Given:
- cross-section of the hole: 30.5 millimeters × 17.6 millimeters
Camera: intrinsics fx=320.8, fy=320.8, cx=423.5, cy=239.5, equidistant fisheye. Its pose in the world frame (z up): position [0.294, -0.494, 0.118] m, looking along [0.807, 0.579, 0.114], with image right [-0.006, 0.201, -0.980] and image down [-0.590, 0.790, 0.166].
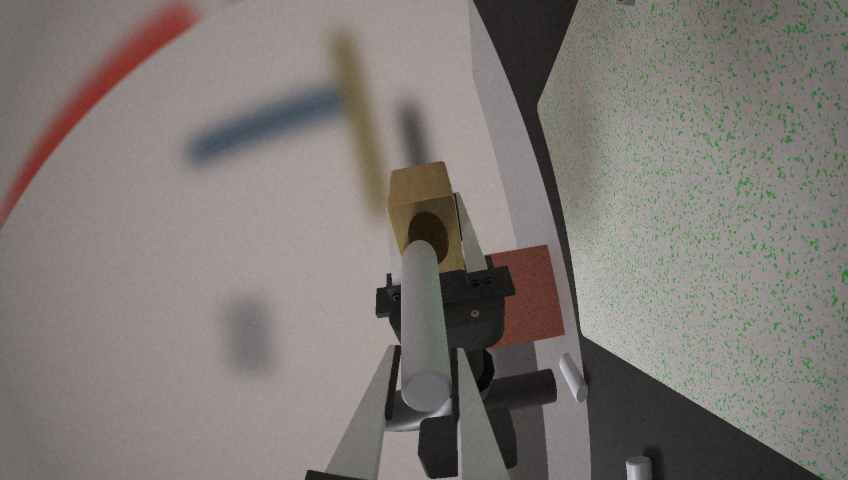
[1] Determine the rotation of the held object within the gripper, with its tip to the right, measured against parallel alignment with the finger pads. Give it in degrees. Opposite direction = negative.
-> -6
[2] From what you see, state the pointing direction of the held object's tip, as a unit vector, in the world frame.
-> [1.00, 0.00, 0.04]
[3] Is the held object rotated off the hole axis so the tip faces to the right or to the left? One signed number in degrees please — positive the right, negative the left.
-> 0
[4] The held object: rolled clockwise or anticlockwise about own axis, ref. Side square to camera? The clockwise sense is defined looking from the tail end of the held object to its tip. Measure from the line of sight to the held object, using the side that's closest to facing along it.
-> Clockwise
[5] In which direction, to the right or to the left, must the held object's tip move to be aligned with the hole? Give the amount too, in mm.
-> 5 mm right
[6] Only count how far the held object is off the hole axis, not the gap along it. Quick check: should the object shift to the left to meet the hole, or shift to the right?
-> It should shift to the right.
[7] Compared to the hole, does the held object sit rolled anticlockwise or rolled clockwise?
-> Clockwise
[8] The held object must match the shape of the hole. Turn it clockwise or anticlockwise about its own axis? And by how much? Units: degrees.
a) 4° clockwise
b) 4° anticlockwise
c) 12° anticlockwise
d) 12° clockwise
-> c
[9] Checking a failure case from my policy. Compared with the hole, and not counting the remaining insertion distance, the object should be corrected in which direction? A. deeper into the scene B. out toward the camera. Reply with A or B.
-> B
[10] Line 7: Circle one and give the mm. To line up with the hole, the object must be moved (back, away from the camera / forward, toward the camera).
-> Forward, toward the camera, 13 mm
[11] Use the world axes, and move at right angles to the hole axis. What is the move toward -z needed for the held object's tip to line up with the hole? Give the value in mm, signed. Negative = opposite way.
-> +7
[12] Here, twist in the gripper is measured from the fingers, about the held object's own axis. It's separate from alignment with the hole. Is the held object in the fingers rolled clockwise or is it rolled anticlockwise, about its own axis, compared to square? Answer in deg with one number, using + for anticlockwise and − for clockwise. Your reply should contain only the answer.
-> 0
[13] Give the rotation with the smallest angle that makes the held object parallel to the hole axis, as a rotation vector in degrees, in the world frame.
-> [0, 0, 0]
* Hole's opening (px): [428, 240]
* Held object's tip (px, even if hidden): [419, 264]
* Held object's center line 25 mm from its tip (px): [421, 303]
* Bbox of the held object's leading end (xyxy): [404, 241, 434, 284]
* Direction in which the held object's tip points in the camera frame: [-0.05, -0.58, 0.81]
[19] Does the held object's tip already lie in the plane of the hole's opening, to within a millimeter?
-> Yes
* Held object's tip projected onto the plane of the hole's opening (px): [419, 264]
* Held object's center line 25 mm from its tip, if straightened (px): [421, 303]
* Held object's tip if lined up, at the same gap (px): [428, 240]
